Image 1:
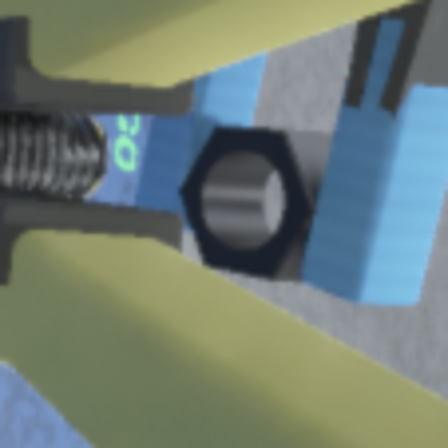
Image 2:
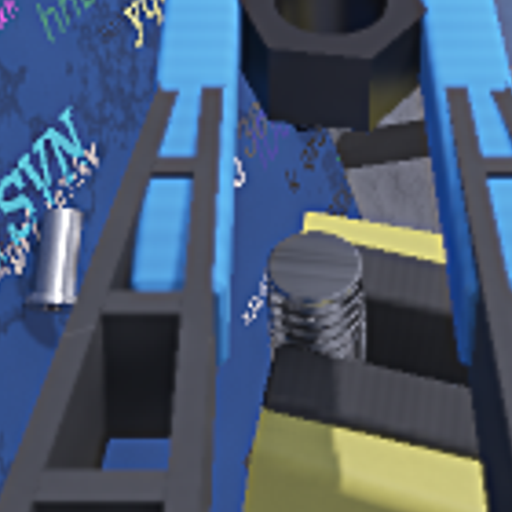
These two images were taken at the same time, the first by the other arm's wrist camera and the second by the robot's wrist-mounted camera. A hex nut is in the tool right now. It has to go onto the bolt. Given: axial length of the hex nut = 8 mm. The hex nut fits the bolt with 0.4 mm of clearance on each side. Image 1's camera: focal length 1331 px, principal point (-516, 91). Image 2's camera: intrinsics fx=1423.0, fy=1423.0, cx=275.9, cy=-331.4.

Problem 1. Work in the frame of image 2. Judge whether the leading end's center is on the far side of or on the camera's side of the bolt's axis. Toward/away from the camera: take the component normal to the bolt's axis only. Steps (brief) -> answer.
Image 2: leading end at (329, 73), bolt at (313, 263)
Image 1: leading end at (241, 200), bolt at (76, 155)
Let g be the gap along the axis, d the offset away from image 2's camera, and s the offset to the right in image 2
s ≈ 2.4 mm
In image 2 it looks 16.9 mm out along the axis: 0.72 g + 0.69 d - 0.01 s = 16.9
In image 1 it looks 3.3 mm across the axis (down is positive): 0.98 d + 0.19 s = 3.3
Solving: g = 20.7 mm, d = 2.9 mm
Answer: far side

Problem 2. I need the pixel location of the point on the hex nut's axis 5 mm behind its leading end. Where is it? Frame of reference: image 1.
(278, 202)

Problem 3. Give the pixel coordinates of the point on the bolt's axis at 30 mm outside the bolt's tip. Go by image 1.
(293, 174)

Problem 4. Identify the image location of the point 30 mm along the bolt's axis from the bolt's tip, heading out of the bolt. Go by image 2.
(300, 10)

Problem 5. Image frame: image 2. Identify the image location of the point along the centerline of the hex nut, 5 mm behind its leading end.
(330, 30)

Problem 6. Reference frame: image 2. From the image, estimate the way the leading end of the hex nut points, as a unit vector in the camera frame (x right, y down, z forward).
[0.00, 0.92, 0.39]

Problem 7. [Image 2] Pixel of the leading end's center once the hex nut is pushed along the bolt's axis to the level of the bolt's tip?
(336, 241)

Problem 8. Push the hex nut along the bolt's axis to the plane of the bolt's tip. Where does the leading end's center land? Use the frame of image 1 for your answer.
(87, 188)

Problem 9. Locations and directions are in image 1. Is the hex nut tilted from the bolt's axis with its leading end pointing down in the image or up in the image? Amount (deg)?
1 degree down
